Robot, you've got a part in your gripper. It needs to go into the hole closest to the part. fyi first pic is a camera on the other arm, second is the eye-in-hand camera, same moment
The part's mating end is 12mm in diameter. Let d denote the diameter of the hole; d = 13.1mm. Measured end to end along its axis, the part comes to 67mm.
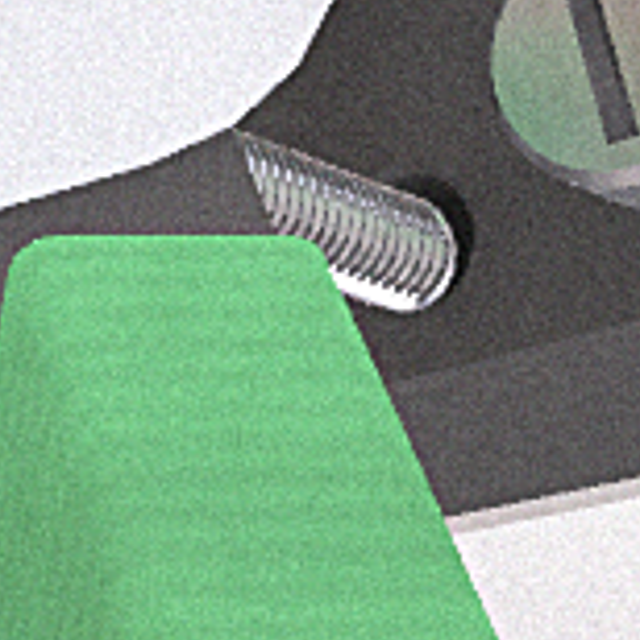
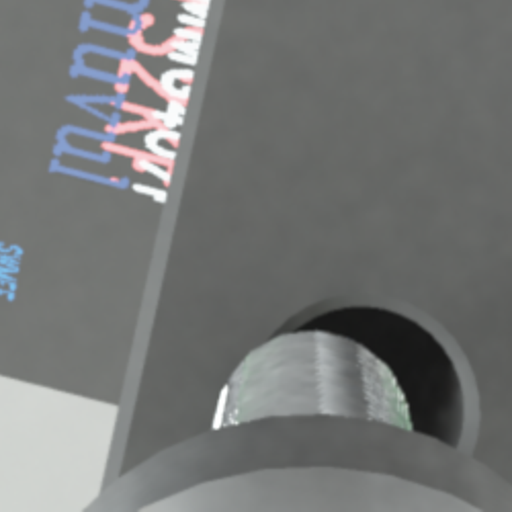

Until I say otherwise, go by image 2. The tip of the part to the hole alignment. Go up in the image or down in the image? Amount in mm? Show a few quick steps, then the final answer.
Tip at [311, 424], hole at [361, 412]
Gap along the axis ≈ 3.1 mm
Pushed straight in, it lands at [311, 415]
Its miss has a component of 2.6 px down in the image
Scale that way ≈ 16.0 px/mm
Offset = 2.6 / 16.0 = 0.2 mm
Answer: 0.2 mm up
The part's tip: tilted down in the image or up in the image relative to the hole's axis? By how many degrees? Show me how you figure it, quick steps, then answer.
Tip at [311, 424]
20 mm back along its center line: [311, 499]
If it were straight, that would be at [311, 499]
The difference has a component of 0.0 px down in the image
At about 19.31 px/mm, that's 0.0 / 19.31 = 0.0 mm
Its rear end leans asin(0.0 / 20) = 0° that way
Answer: 0°
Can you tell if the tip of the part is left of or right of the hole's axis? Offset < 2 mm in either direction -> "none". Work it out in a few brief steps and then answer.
Tip at [311, 424], hole at [361, 412]
Gap along the axis ≈ 3.1 mm
Pushed straight in, it lands at [311, 415]
Its miss has a component of 50.3 px left
Scale that way ≈ 15.88 px/mm
Offset = 50.3 / 15.88 = 3.2 mm
Answer: left
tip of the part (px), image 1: [405, 255]
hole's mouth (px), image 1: [409, 234]
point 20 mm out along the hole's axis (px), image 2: [370, 483]
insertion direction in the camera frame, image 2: [0.00, 0.04, 1.00]
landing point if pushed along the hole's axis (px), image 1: [423, 261]
